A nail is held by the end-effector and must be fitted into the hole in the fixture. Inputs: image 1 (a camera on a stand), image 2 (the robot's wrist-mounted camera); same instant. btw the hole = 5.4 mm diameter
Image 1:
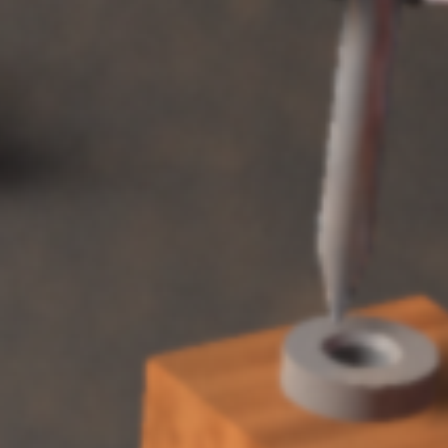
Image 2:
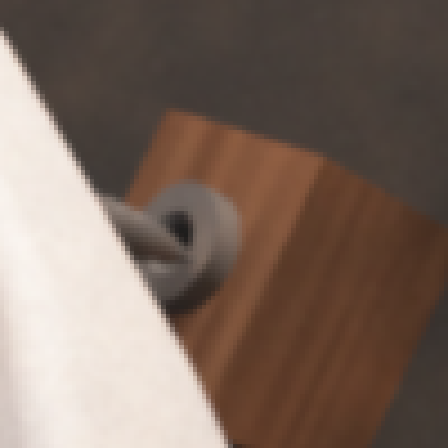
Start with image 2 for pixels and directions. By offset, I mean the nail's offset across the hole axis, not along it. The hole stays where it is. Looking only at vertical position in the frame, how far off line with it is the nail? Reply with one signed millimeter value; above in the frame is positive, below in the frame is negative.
-0.8 mm
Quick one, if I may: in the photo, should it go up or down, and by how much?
Up, 0.8 mm
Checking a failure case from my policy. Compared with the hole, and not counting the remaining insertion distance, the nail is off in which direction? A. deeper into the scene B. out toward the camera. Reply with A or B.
B
